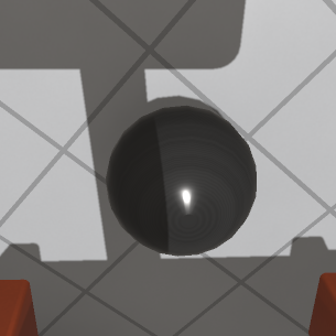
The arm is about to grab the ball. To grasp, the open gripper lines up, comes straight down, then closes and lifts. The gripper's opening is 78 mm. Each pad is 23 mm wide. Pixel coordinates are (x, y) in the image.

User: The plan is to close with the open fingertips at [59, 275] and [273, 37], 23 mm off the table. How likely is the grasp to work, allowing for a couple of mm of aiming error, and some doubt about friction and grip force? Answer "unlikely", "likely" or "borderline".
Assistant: borderline
